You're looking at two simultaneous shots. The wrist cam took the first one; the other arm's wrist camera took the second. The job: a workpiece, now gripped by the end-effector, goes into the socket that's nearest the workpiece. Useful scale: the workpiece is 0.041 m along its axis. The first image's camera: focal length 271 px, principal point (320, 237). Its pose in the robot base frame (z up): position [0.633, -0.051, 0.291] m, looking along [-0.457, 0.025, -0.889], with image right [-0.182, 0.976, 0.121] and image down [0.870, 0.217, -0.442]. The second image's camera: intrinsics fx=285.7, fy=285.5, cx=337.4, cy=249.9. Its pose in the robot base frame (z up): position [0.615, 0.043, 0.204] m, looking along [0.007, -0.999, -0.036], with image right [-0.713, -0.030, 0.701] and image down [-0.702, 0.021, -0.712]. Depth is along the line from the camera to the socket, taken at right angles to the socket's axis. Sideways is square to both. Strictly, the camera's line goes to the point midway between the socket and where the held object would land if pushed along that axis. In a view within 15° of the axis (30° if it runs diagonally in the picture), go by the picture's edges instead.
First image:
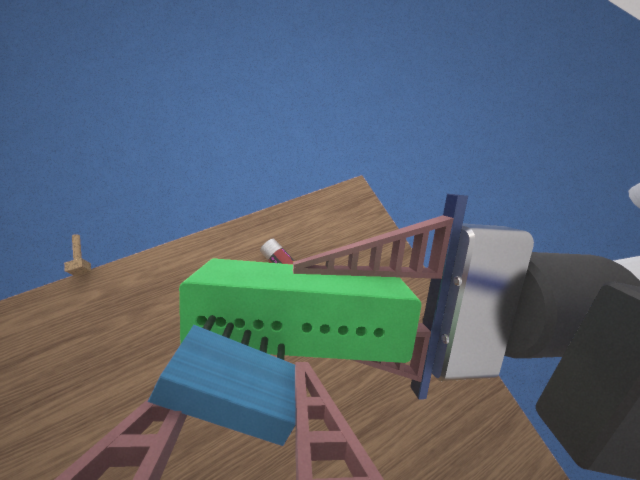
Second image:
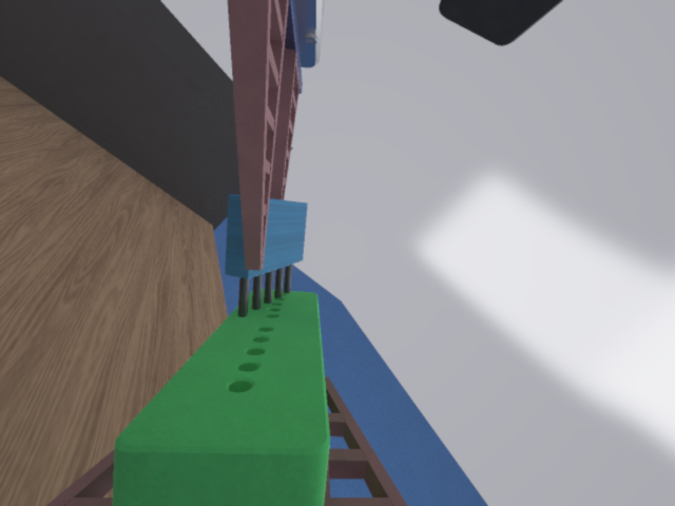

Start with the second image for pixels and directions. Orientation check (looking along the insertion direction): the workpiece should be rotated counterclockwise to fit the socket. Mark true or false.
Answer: True
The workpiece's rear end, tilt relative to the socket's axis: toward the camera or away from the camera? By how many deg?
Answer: toward, 4°
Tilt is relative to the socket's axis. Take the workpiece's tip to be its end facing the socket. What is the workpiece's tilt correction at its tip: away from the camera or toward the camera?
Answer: The tip needs 4° toward the camera.
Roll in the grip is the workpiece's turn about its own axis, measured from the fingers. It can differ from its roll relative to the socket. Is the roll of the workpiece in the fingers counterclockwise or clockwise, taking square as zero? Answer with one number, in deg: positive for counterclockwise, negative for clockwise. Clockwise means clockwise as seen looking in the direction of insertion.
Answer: -23
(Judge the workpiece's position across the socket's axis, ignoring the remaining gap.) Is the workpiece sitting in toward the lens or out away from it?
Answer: in
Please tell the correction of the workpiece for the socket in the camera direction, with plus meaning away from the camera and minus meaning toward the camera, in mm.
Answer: +3.6 mm
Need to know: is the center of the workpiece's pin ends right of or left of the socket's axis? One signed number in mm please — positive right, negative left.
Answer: -3.6
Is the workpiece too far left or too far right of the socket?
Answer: left
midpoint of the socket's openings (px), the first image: (239, 323)
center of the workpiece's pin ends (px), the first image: (247, 332)
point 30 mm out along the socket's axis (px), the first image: (215, 372)
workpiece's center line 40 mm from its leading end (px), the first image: (225, 411)
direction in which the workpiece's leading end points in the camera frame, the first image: [-0.10, -0.22, 0.97]
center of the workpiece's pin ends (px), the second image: (267, 302)
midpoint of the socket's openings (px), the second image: (276, 303)
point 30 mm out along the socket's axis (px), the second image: (282, 231)
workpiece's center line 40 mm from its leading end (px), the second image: (274, 201)
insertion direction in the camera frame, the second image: [-0.09, 0.99, 0.08]
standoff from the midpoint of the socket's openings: 1.3 mm
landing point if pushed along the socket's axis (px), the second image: (267, 305)
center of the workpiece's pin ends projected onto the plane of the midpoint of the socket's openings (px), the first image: (248, 331)
